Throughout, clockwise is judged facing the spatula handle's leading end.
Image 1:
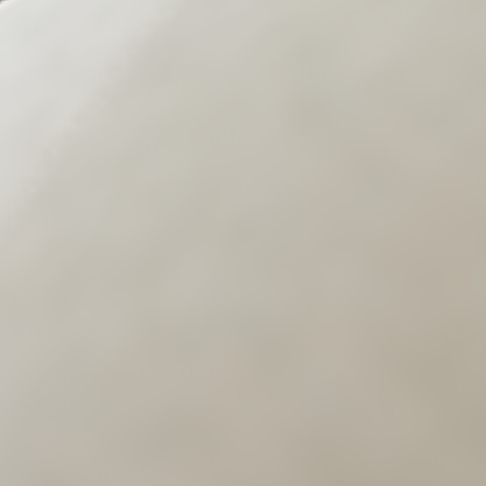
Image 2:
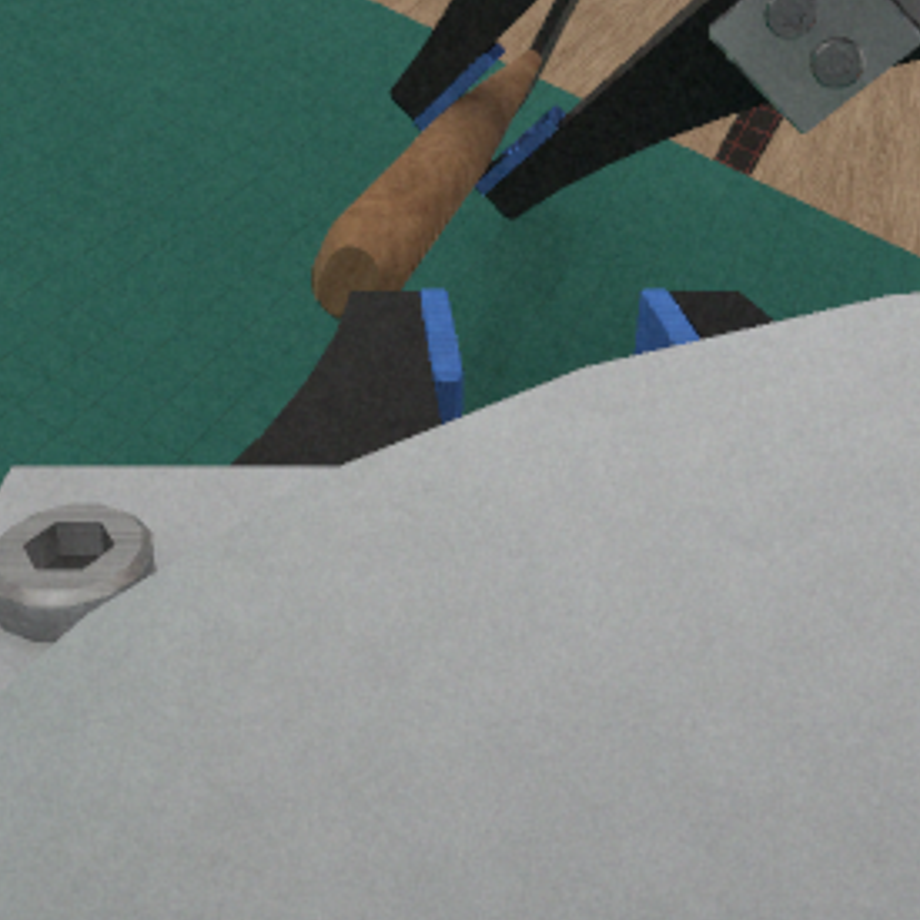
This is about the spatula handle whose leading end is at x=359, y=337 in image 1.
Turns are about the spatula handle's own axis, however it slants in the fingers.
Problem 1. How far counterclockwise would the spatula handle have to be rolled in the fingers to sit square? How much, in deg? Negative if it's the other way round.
-20
